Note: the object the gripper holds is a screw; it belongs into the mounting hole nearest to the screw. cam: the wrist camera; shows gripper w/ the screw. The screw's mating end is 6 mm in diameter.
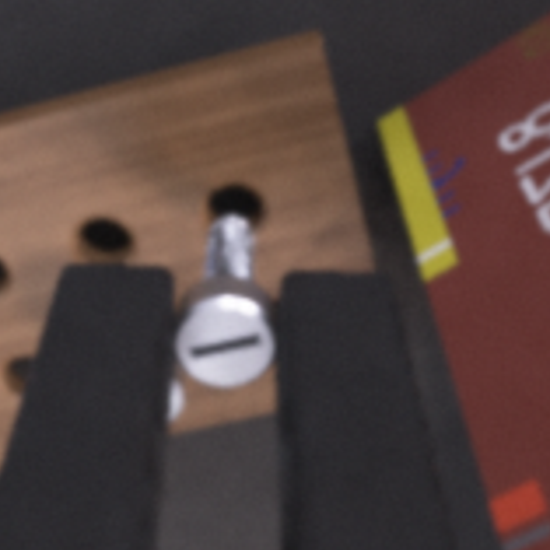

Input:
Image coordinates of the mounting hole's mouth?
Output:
[234, 213]

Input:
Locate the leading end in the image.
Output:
[231, 238]

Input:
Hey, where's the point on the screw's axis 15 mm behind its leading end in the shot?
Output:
[227, 300]

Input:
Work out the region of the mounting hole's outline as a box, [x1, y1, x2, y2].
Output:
[205, 187, 263, 239]

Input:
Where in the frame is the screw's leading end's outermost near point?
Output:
[231, 217]

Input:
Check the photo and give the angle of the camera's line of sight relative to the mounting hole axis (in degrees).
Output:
27

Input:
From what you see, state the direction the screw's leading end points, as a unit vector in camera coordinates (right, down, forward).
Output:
[0.00, -0.54, 0.84]

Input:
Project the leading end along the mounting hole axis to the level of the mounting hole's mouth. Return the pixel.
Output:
[231, 223]

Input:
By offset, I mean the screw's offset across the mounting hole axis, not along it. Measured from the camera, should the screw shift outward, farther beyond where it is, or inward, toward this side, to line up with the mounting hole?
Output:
Inward

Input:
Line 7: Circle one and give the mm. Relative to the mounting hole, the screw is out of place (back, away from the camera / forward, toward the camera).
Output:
Back, away from the camera, 1.4 mm
